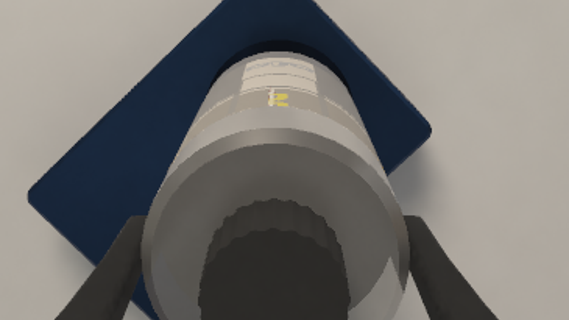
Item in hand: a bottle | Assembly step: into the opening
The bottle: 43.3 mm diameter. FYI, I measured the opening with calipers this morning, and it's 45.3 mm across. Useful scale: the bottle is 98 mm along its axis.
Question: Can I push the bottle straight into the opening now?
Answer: Yes. It's lined up and straight, so push it straight in.
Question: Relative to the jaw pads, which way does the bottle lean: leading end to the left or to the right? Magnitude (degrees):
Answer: 1° right
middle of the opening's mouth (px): (279, 114)
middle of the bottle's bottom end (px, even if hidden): (278, 128)
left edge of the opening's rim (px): (204, 114)
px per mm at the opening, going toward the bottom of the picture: 3.2
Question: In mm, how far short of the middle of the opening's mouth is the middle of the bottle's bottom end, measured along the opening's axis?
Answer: Hard to tell from nearly end-on: probably 2 to 25 mm. A look from the side would help.
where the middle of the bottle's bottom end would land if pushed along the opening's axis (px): (278, 112)
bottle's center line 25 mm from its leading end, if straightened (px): (279, 154)
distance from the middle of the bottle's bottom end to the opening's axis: 1 mm
